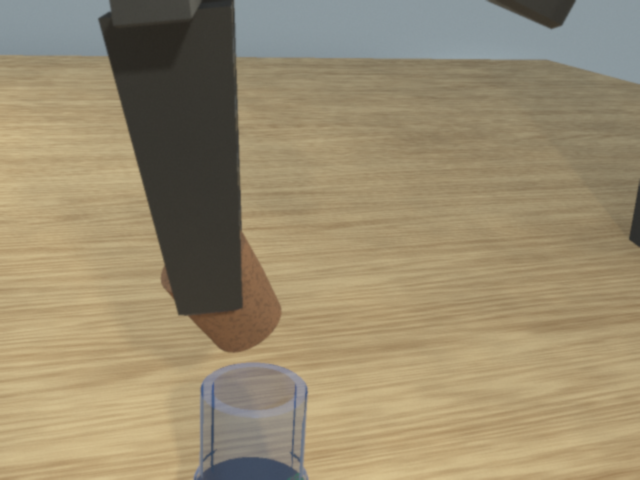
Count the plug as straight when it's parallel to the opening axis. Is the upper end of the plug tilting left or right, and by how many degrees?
Left, 29 degrees

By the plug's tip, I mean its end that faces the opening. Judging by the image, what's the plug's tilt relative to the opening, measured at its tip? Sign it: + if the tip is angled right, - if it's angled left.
29°

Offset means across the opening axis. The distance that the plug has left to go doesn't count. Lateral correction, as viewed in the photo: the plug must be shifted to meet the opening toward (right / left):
Right

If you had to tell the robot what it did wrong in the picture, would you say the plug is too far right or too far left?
I'd say it's too far left.

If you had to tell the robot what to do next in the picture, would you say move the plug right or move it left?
I'd say move it right.

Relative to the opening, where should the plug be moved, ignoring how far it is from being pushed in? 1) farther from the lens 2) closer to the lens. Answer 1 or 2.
2

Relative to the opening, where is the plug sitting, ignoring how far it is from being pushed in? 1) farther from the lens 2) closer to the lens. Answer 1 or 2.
1

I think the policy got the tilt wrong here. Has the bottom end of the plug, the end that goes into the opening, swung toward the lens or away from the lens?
away

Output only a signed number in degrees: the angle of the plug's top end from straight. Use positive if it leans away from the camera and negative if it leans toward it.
-17

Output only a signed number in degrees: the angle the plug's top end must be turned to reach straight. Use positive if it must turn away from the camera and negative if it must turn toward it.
17
